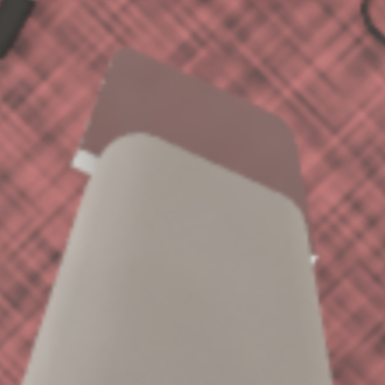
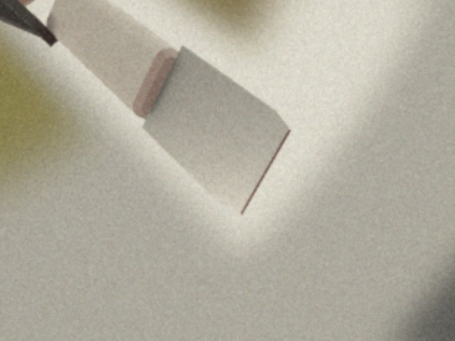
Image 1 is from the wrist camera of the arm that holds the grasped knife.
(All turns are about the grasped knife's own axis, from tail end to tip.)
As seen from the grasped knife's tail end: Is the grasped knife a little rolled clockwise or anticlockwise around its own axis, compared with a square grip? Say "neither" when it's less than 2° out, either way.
Clockwise
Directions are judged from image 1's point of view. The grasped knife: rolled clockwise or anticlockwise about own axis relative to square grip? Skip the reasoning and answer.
Clockwise
